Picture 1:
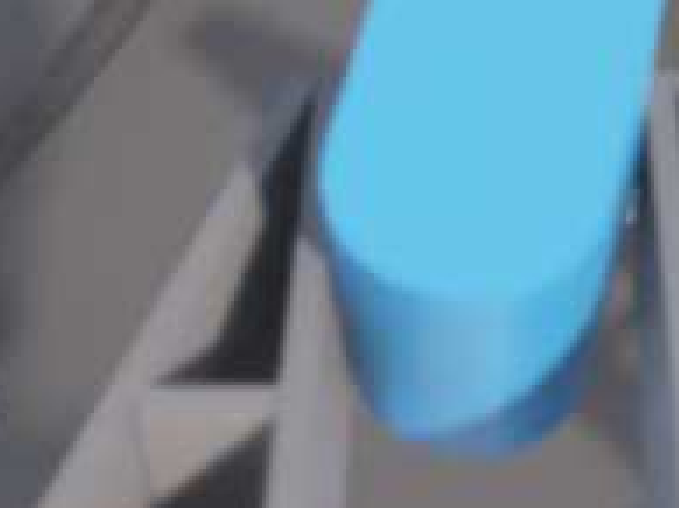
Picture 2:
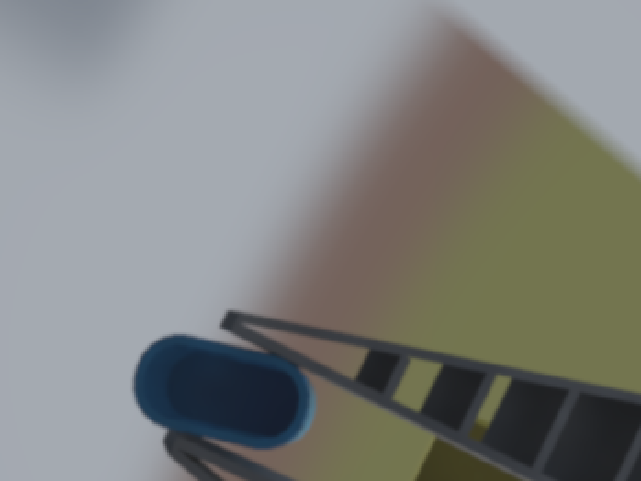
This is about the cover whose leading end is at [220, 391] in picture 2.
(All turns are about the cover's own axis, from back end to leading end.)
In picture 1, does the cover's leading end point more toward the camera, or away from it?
away

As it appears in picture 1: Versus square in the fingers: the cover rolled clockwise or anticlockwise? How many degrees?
clockwise, 13°

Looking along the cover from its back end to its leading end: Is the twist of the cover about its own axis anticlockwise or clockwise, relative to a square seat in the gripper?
clockwise
